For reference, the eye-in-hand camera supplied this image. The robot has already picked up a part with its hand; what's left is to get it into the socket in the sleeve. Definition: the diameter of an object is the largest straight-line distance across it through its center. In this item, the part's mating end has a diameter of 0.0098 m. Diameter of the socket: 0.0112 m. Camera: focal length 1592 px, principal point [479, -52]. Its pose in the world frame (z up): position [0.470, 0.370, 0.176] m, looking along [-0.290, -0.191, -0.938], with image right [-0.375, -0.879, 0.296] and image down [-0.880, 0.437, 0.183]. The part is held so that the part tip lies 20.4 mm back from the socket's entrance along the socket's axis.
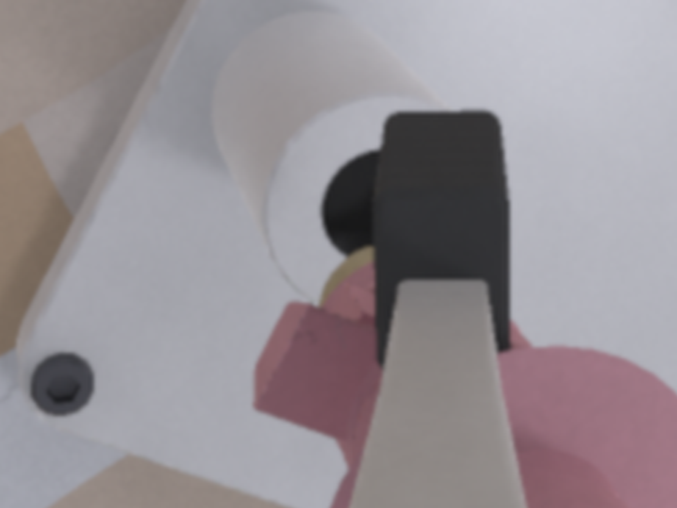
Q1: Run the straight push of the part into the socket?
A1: No. Shift the part 5.1 mm right. Then slide it straight in.
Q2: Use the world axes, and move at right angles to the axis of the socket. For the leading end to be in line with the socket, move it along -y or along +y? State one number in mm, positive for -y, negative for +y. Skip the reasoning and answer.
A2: 4.8
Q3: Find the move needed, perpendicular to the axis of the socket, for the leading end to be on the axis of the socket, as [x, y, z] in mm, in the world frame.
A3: [-1.9, -4.8, 0.0]
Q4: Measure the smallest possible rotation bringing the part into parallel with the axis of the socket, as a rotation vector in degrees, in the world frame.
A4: [0, 0, 0]
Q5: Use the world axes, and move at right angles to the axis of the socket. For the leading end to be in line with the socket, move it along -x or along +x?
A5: -x
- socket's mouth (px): [380, 206]
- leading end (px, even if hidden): [378, 301]
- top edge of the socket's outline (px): [379, 148]
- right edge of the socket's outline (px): [439, 200]
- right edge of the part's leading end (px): [435, 294]
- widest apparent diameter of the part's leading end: 120 px
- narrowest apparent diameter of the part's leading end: 105 px
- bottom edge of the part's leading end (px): [379, 356]
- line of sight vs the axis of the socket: 24 degrees
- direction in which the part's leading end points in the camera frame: [-0.30, -0.18, 0.94]
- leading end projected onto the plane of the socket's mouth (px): [325, 213]
